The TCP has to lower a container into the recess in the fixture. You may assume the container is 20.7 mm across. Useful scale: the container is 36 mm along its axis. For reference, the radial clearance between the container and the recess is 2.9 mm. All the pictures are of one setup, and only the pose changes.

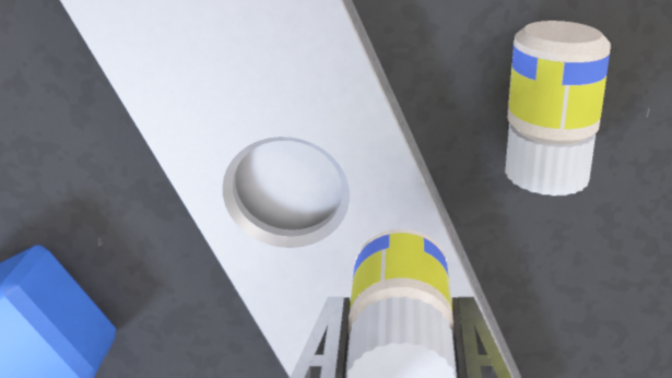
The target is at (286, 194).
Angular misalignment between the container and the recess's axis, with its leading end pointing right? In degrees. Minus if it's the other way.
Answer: 0
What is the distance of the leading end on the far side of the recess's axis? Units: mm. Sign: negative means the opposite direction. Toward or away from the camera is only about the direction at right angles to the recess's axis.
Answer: 5
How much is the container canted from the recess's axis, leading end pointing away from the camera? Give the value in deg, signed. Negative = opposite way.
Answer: 0

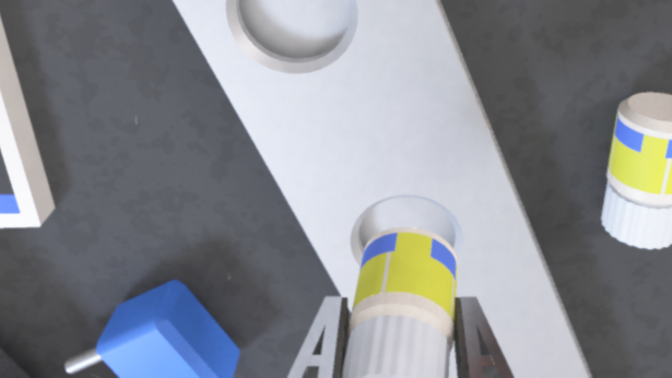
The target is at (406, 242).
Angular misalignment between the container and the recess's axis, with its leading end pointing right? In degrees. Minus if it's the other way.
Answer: 6
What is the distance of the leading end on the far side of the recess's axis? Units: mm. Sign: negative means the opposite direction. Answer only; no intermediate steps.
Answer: -18
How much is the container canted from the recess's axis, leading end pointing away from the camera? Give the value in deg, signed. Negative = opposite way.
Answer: -10

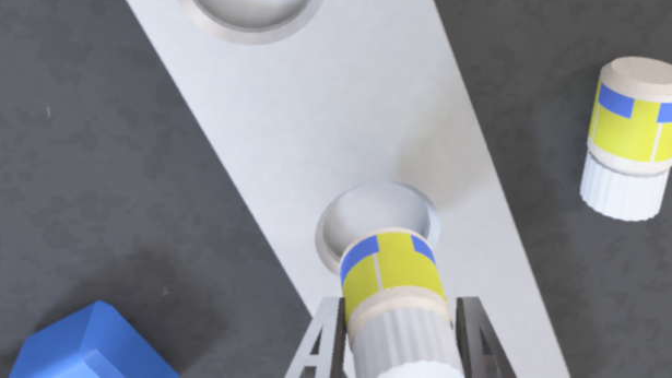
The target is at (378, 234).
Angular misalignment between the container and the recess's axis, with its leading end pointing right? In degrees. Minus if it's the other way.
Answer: 1
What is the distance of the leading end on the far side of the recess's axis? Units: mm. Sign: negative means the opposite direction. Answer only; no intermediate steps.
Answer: -3
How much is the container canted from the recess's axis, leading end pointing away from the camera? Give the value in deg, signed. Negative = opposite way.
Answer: -5

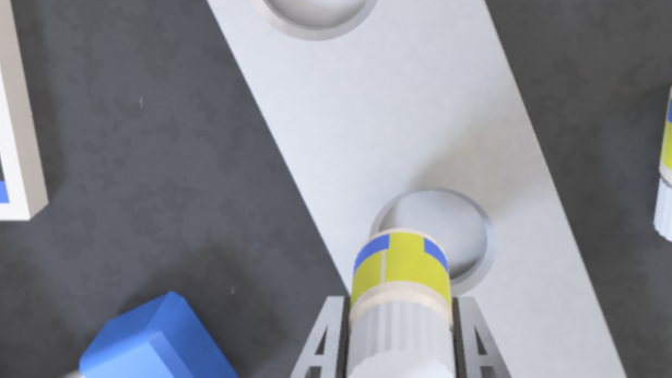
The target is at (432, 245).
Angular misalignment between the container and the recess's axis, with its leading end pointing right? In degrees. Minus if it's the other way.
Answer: -3
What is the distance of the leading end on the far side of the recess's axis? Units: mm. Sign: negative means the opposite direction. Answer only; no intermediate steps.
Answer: -2
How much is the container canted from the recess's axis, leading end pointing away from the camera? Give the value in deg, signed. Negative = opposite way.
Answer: -8

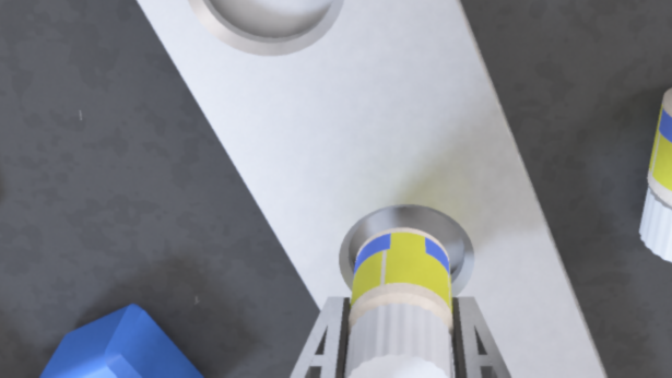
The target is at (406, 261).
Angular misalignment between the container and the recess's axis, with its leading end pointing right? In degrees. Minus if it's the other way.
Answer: 1
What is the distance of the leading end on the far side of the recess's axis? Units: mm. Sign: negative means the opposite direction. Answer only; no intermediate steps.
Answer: -1
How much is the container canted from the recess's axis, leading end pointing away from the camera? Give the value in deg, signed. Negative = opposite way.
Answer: -2

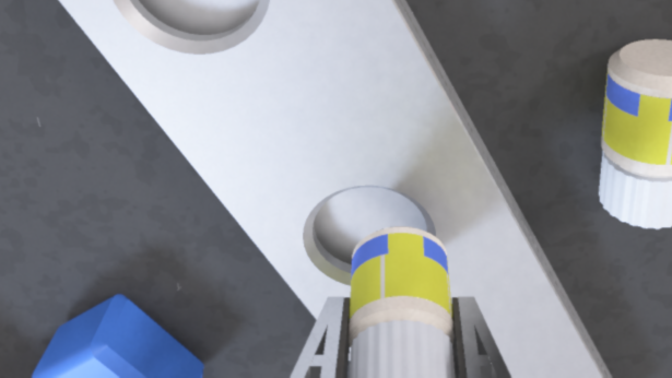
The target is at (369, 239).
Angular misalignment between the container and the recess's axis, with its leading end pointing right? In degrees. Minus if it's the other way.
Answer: -1
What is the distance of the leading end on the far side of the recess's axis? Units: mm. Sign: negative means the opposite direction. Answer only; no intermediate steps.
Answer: -2
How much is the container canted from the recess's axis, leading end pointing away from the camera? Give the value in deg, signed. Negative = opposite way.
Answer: -9

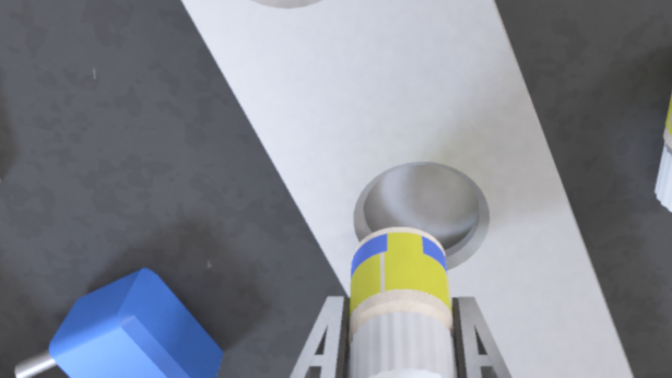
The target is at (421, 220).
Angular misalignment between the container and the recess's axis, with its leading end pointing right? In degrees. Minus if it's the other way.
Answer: -2
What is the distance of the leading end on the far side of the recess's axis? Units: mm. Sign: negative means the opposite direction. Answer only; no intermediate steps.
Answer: 6
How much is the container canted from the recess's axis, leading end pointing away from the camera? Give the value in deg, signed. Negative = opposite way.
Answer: -8

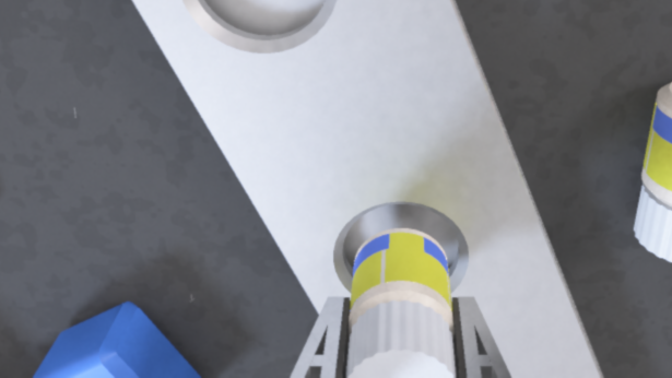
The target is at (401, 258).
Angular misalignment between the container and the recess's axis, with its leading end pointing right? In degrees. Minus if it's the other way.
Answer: 0
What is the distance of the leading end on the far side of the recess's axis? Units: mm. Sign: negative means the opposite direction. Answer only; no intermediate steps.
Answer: 0
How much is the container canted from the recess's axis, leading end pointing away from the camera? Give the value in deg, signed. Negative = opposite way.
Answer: 0
